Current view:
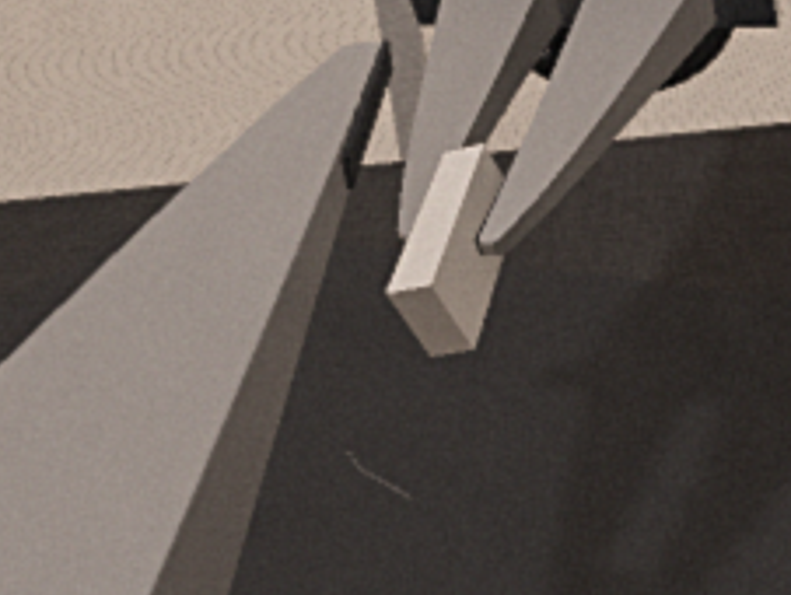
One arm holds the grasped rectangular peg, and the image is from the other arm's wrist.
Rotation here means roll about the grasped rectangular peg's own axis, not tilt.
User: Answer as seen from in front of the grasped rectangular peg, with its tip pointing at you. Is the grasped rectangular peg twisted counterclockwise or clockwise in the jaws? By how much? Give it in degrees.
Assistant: Counterclockwise, 11°
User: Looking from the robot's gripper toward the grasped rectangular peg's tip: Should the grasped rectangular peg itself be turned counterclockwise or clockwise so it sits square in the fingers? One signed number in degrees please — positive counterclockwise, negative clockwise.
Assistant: 11
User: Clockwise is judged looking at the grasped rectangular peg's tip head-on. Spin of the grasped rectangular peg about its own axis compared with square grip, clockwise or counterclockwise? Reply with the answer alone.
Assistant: Counterclockwise
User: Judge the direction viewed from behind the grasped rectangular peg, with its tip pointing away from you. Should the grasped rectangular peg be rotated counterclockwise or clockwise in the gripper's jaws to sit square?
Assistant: Counterclockwise
